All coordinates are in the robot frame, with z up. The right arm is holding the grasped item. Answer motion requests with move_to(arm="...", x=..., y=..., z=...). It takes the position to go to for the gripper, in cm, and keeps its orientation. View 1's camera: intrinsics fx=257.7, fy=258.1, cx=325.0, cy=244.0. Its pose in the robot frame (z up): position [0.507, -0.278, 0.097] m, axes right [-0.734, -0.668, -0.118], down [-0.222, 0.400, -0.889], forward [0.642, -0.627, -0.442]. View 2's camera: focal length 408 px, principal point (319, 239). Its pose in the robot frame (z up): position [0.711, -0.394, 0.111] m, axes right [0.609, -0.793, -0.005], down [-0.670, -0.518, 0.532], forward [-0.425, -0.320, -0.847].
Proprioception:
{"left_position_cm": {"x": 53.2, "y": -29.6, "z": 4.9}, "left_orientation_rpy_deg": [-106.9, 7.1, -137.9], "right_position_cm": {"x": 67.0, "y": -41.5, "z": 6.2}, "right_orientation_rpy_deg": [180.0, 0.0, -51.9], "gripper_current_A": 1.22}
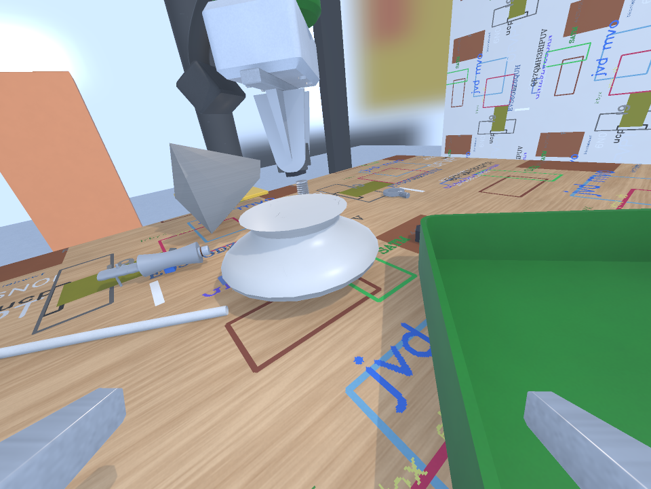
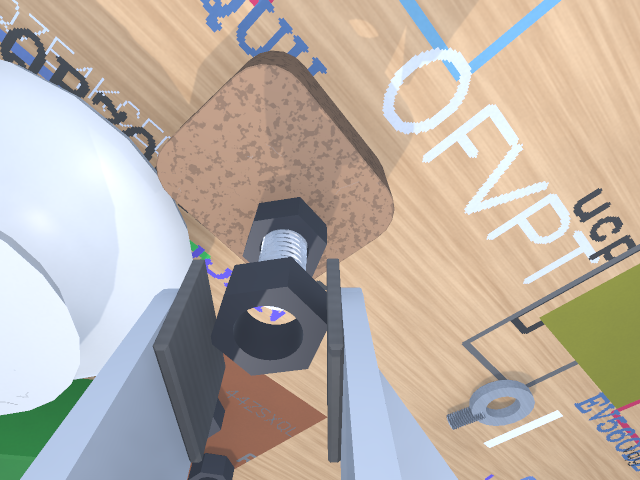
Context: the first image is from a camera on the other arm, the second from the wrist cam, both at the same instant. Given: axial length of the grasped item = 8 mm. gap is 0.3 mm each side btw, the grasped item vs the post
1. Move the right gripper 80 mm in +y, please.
move_to(arm="right", x=67.0, y=-33.5, z=6.2)
